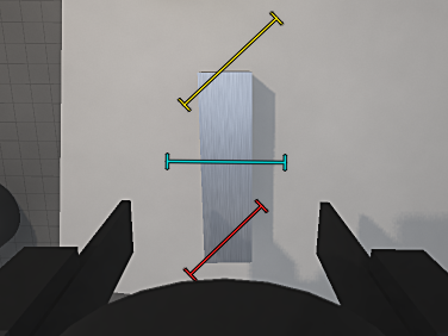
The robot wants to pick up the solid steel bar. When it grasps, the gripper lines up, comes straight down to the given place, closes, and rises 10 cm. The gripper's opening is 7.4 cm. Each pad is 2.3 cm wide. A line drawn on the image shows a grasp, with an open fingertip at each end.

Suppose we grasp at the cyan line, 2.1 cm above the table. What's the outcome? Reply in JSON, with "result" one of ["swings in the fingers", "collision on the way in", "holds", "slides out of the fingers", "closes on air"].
{"result": "holds"}
